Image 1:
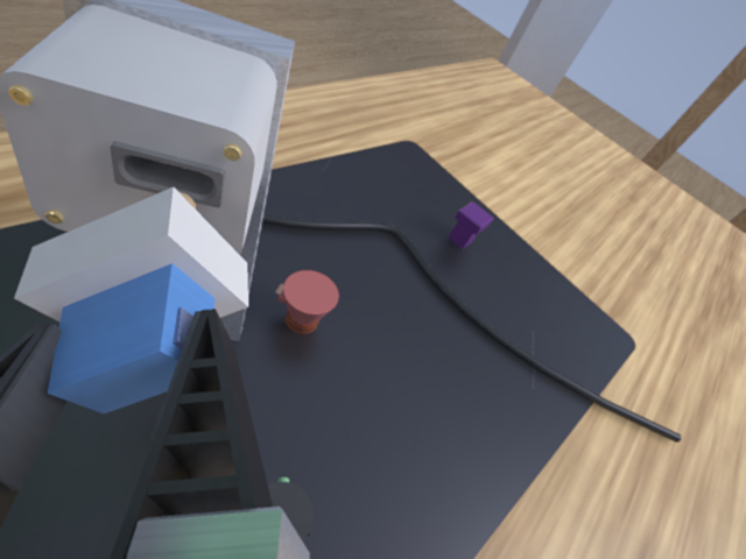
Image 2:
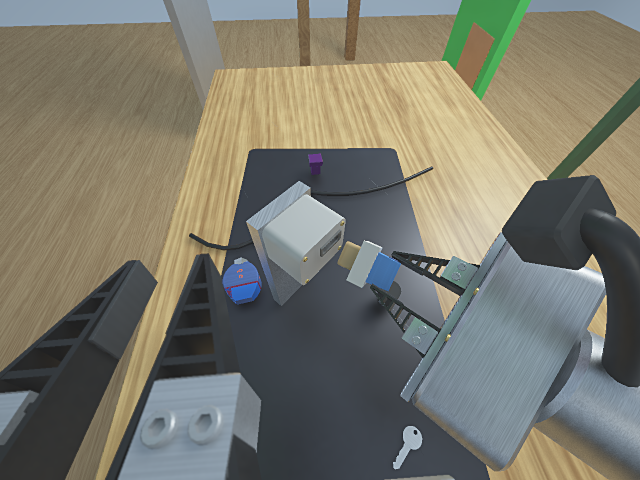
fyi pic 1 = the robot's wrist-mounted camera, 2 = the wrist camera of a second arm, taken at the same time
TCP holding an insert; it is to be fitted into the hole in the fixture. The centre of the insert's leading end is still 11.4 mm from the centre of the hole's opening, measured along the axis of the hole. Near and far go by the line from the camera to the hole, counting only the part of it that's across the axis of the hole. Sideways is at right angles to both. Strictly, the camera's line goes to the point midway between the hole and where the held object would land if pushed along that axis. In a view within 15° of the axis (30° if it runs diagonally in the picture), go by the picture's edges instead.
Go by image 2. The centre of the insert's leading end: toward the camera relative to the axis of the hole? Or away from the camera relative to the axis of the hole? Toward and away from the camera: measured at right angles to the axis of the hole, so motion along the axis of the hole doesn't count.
away
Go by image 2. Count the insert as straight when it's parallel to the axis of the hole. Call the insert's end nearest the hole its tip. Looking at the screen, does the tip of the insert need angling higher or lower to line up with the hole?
Higher
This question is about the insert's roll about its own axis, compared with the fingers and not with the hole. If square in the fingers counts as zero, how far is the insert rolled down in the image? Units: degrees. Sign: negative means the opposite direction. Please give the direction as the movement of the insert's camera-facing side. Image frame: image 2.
14
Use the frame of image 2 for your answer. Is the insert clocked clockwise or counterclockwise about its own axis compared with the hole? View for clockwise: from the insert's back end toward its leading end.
counterclockwise
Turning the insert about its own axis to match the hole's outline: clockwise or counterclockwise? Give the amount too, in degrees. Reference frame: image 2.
clockwise, 38 degrees
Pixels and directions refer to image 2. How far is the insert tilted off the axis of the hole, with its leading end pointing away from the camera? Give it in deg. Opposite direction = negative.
-5
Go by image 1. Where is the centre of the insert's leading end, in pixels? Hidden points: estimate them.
[154, 213]
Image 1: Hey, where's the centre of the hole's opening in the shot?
[168, 178]
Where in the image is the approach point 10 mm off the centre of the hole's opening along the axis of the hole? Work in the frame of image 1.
[156, 203]
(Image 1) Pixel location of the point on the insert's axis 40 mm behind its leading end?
[133, 360]
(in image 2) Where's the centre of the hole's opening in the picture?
[331, 243]
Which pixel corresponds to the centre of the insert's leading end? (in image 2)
[342, 252]
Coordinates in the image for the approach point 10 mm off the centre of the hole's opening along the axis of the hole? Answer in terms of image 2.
[341, 250]
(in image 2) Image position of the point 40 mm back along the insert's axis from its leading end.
[388, 274]
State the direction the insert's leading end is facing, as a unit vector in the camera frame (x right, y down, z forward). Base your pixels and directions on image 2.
[-0.87, -0.40, 0.28]
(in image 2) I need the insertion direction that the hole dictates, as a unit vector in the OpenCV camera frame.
[-0.76, -0.54, 0.37]
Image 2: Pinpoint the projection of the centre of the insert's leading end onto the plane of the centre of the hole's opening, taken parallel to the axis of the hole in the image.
[331, 244]
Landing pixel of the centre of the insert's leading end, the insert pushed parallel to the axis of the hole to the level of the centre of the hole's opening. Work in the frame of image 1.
[168, 184]
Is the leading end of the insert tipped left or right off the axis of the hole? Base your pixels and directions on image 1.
left
